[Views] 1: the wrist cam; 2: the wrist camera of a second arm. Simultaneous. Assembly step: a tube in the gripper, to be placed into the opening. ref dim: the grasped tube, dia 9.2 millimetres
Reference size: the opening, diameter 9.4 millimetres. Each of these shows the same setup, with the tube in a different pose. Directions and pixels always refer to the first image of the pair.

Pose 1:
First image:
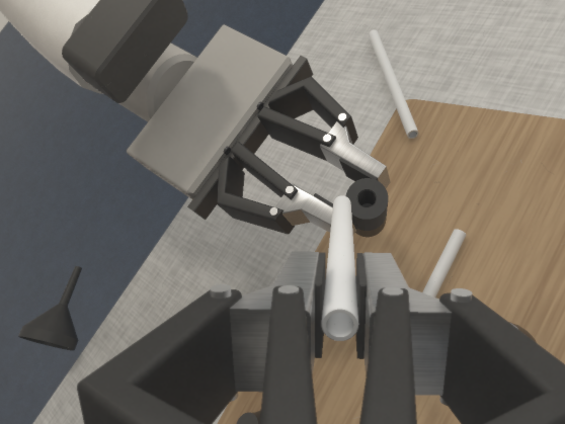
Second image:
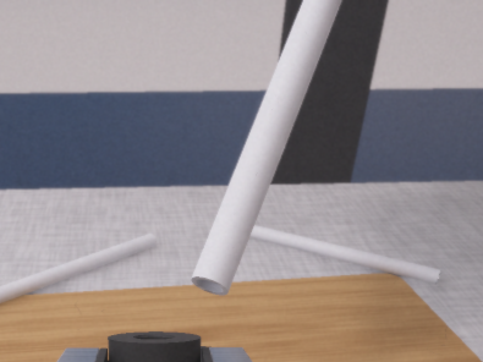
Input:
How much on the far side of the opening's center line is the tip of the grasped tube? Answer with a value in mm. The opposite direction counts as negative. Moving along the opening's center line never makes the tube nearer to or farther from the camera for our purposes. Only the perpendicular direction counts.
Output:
-5.5
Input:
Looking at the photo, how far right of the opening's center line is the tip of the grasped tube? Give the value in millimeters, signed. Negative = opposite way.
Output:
-13.2

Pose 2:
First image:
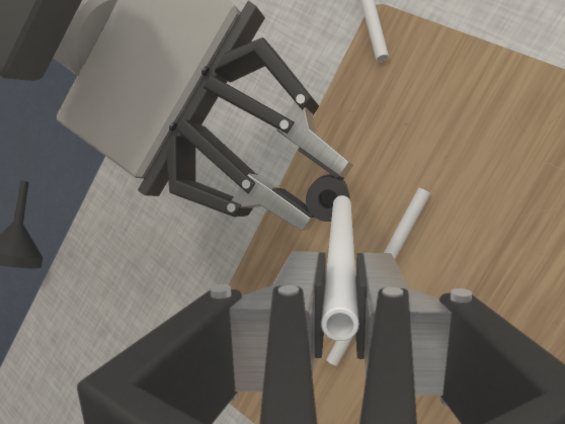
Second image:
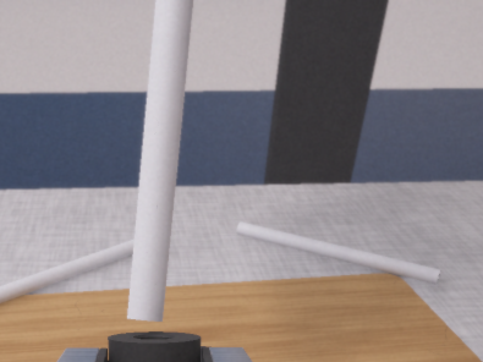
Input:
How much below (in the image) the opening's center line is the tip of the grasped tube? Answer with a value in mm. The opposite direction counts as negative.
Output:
+2.2
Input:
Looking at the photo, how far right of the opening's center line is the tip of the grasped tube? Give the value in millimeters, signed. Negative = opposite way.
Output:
+7.4

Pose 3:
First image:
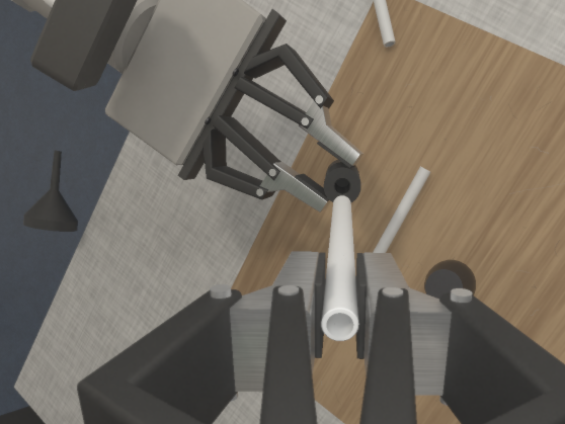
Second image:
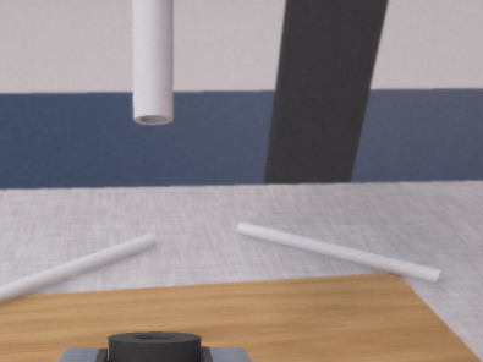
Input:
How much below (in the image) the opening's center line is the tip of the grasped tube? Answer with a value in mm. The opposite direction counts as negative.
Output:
0.0
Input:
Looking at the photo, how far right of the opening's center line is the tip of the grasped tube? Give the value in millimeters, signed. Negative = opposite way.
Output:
0.0
